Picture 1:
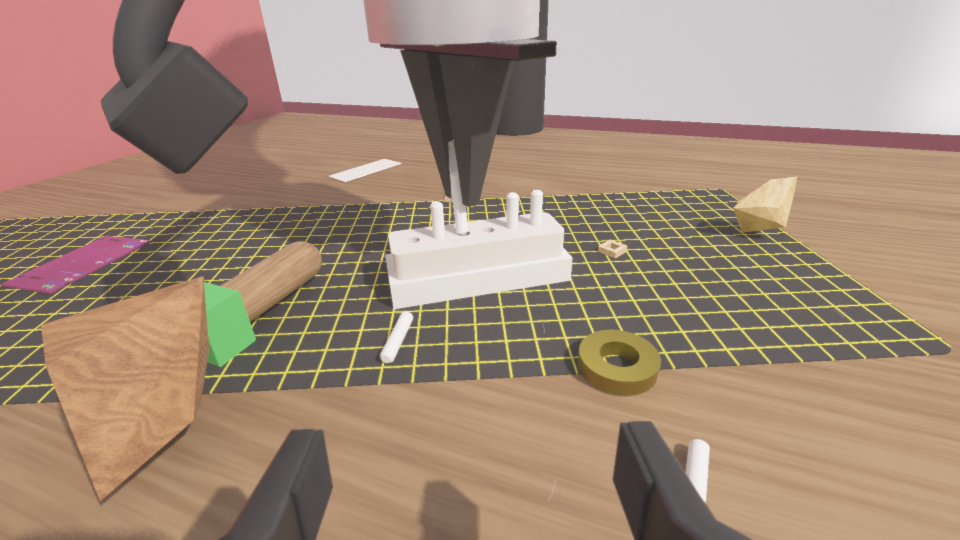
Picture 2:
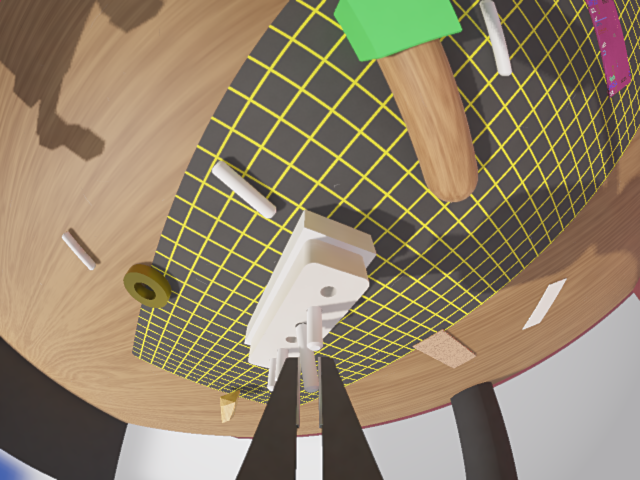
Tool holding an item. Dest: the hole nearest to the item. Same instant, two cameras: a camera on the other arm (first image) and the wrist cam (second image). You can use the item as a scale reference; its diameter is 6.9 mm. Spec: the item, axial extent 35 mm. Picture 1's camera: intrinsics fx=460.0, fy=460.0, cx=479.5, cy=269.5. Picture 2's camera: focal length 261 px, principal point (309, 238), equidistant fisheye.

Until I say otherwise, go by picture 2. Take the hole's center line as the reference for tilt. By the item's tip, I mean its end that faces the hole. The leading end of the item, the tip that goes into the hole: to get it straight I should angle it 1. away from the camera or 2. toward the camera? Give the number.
1
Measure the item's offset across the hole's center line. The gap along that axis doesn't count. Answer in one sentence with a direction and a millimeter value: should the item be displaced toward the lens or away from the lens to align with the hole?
It should be displaced 1.1 mm away from the lens.
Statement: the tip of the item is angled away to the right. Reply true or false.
false
